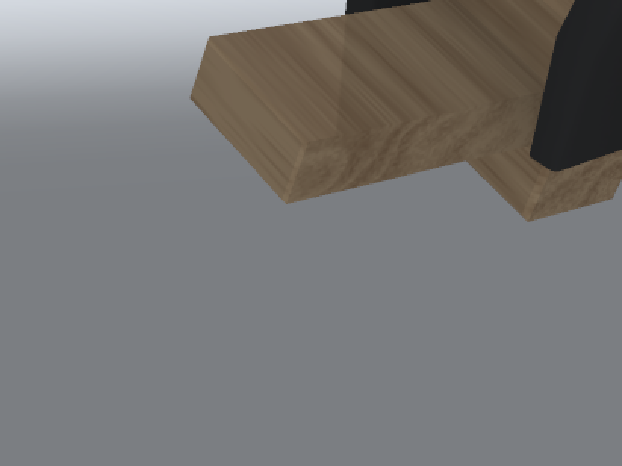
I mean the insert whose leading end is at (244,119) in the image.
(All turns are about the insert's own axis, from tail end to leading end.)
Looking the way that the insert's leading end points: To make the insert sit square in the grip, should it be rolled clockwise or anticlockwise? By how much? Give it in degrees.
Clockwise, 10°
